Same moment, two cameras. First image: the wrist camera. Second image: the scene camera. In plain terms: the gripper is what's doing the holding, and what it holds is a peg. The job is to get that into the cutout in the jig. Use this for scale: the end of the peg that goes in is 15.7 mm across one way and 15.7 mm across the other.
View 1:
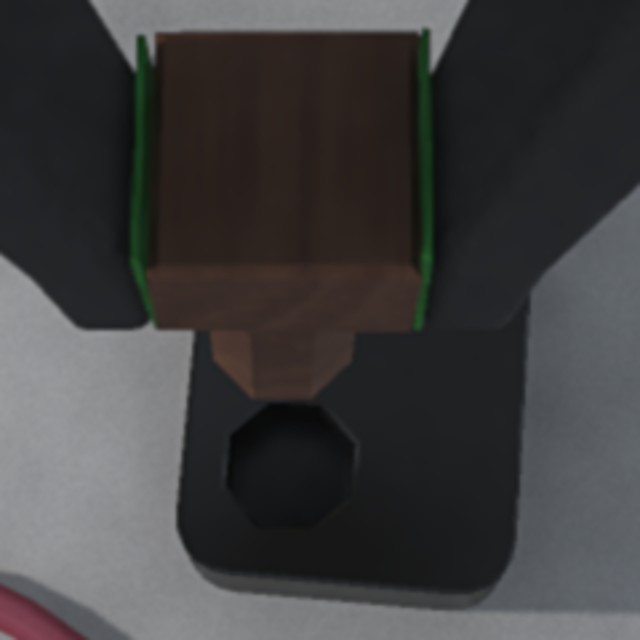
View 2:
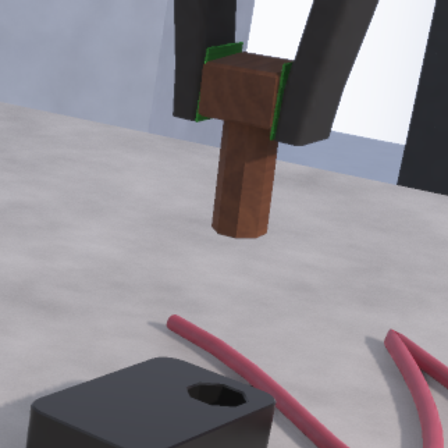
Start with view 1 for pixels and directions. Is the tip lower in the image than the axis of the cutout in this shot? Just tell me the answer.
no
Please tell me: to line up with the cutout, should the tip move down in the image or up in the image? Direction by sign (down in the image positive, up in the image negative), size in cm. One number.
+0.39
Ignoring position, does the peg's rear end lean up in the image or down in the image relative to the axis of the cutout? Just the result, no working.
up
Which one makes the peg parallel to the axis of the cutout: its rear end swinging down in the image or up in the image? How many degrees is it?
down, 3 deg
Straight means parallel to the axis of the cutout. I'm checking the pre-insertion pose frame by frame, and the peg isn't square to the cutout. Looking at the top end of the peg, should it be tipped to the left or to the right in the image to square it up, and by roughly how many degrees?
To the left, about 2°
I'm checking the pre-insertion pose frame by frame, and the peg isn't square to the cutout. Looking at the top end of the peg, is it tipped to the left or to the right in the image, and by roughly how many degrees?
To the right, about 2°
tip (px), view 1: (282, 334)
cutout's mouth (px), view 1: (290, 464)
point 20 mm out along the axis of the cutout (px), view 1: (286, 434)
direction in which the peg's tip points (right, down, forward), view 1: [0.07, 0.28, 0.96]
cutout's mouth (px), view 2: (217, 394)
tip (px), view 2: (238, 230)
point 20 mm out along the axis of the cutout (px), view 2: (227, 336)
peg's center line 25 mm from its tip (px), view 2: (248, 152)
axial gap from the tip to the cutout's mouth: 5.59 cm
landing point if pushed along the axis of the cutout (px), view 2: (209, 396)
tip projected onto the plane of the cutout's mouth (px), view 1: (293, 437)
